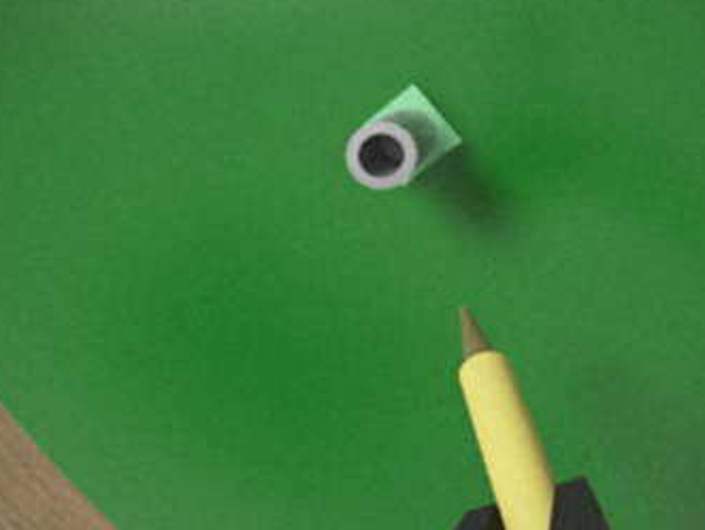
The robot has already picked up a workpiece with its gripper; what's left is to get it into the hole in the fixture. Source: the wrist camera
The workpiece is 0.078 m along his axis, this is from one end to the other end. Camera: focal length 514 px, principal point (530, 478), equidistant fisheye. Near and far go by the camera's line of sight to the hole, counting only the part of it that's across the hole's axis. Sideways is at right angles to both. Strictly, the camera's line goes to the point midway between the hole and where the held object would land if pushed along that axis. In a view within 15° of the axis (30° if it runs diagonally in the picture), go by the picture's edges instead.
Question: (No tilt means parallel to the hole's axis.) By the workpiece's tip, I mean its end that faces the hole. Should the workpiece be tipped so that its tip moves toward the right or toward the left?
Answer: Its tip should move toward the right.
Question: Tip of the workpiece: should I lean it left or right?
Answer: Right.
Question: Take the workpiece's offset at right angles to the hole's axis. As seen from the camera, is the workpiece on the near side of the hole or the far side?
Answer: far
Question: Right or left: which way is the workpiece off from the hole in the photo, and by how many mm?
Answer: Right, 34 mm
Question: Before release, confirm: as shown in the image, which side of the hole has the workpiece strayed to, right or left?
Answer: Right
